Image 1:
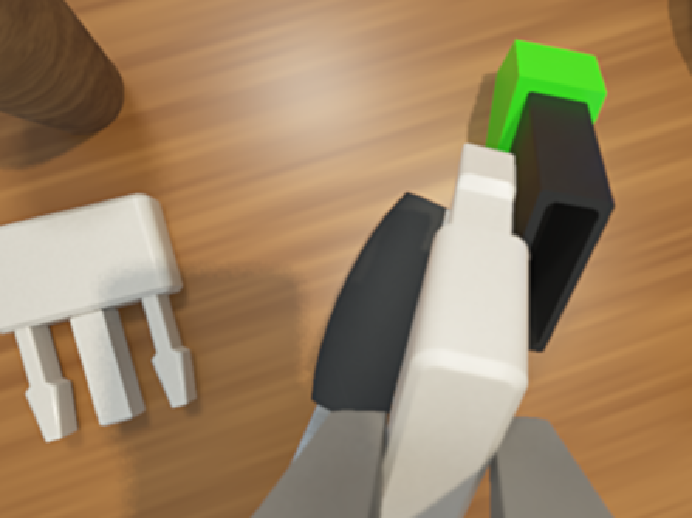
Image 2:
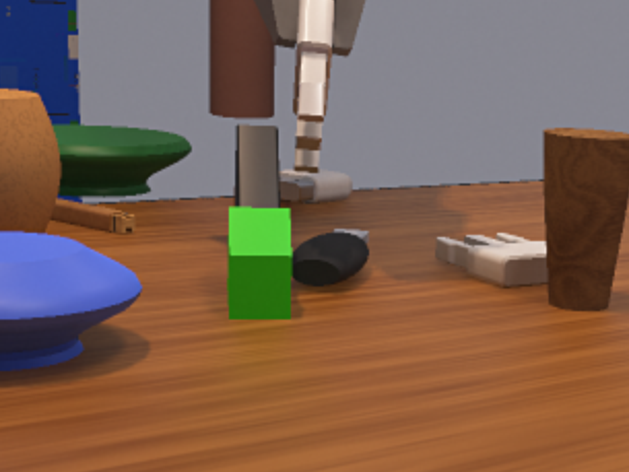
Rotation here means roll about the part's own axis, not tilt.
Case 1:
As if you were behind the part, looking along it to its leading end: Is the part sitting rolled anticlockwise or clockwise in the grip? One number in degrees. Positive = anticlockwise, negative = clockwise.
-10
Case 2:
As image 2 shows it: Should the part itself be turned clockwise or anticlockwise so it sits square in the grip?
clockwise
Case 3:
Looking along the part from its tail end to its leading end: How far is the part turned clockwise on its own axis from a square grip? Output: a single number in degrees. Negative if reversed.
+10
